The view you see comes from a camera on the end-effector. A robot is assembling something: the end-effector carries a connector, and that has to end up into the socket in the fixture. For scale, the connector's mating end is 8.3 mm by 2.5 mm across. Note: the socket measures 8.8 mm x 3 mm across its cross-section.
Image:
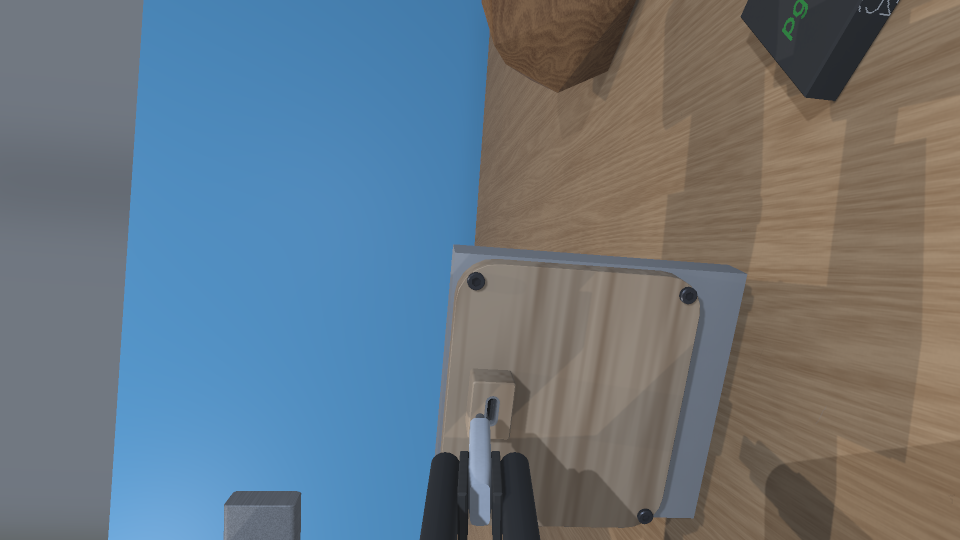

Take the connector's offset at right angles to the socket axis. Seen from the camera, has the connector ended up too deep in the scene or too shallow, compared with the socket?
Too shallow
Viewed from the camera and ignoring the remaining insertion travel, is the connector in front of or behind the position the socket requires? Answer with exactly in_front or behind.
in_front
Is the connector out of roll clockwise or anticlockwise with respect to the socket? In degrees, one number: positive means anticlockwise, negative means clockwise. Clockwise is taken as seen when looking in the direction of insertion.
5
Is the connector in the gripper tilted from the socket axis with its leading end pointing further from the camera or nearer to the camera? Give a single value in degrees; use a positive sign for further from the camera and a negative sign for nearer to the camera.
4
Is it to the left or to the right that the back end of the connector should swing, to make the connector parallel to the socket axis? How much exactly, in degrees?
right, 5 degrees
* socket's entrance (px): [491, 411]
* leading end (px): [480, 426]
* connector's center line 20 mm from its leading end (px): [480, 464]
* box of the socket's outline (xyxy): [485, 398, 497, 424]
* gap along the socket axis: 10.4 mm
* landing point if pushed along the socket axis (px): [476, 408]
